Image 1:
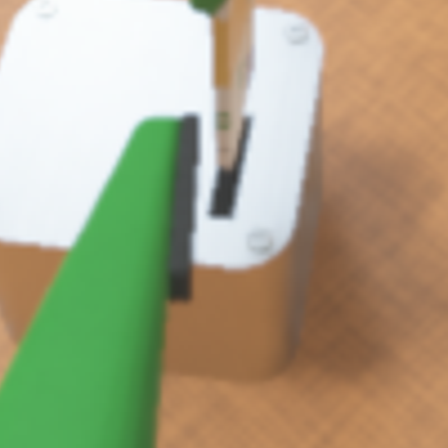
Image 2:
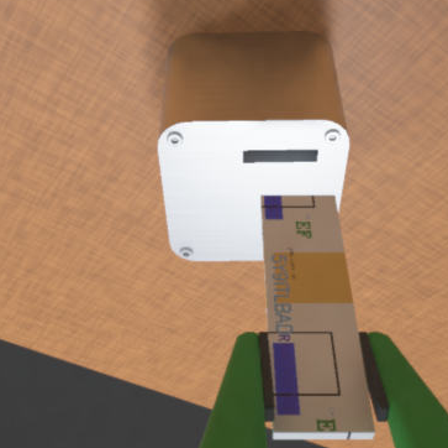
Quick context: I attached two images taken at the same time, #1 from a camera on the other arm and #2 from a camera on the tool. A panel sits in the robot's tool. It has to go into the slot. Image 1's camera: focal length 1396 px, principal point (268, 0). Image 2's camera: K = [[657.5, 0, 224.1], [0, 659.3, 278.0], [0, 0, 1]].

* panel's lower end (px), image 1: (235, 115)
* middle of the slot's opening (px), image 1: (230, 164)
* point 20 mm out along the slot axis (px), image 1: (224, 101)
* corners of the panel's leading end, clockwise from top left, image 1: (238, 66), (254, 68), (232, 168), (214, 166)
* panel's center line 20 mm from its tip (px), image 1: (233, 44)
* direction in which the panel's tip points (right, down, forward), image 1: [-0.01, 0.63, 0.77]
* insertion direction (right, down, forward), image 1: [0.04, 0.64, 0.77]
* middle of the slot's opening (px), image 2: (280, 156)
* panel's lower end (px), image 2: (297, 198)
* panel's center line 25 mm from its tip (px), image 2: (304, 263)
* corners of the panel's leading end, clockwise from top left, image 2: (260, 194), (335, 194), (333, 202), (260, 202)
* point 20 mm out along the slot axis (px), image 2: (283, 202)
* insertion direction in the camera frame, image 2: [0.00, -0.78, 0.63]
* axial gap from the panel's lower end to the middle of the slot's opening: 21.2 mm
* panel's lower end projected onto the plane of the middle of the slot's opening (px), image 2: (292, 149)
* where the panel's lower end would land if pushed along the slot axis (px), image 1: (241, 183)

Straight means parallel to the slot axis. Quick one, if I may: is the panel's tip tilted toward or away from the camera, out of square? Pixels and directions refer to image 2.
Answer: Away

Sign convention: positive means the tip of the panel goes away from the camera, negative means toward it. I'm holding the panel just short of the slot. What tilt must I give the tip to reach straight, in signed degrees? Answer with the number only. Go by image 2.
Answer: -2

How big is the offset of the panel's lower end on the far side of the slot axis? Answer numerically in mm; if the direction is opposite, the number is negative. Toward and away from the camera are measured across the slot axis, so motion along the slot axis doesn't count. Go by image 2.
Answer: -2.2

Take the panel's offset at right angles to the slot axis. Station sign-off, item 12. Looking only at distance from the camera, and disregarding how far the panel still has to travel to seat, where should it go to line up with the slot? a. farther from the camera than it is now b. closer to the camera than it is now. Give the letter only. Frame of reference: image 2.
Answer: a

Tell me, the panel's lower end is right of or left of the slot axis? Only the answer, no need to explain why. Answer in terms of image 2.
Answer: right

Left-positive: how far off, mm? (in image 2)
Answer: -3.9 mm
